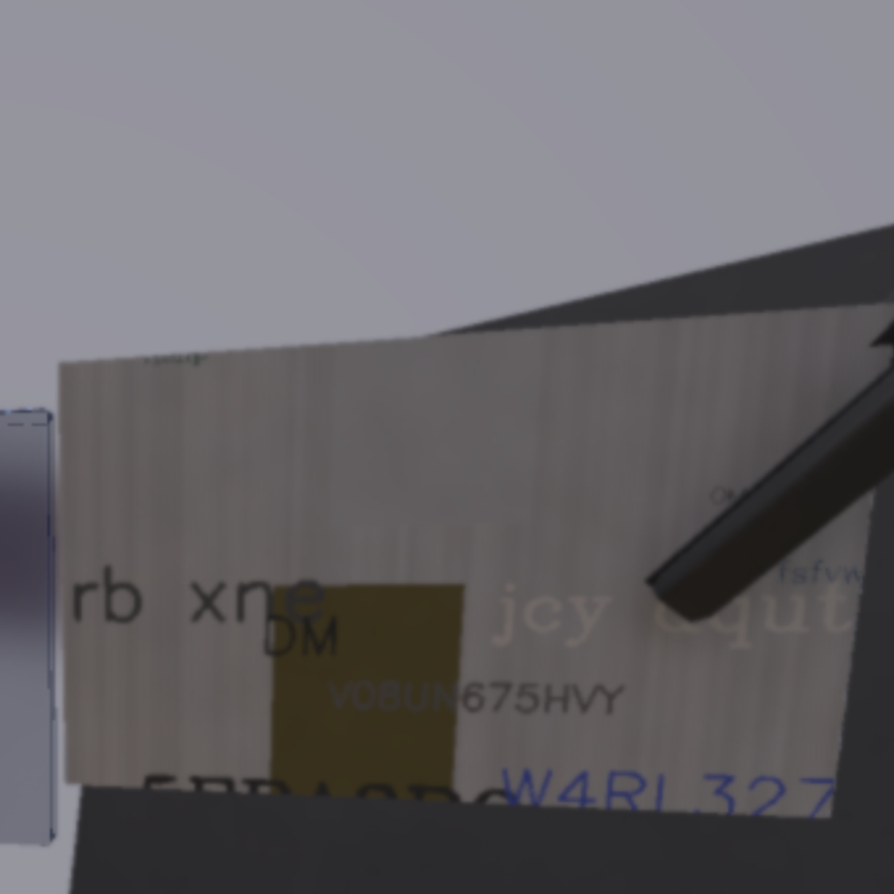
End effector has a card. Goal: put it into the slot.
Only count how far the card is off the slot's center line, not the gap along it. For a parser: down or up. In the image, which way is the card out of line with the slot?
up
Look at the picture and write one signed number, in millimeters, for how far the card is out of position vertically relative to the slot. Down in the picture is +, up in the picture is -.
-6.7 mm
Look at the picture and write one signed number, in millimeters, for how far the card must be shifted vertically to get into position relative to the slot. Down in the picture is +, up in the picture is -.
+6.7 mm
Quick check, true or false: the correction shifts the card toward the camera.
False
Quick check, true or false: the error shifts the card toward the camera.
True
